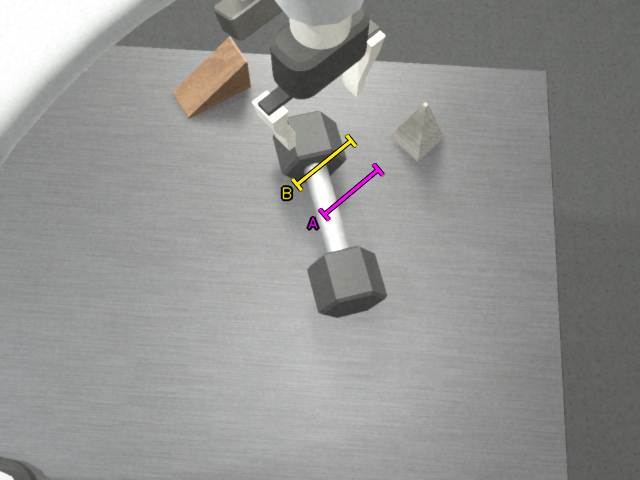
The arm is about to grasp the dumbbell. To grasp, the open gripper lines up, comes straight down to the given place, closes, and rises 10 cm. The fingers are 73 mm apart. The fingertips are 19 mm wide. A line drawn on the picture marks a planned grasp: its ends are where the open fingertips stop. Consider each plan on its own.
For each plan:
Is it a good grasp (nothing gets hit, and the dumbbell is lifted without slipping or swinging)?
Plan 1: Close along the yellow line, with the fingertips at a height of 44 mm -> No
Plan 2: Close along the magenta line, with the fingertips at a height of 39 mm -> No
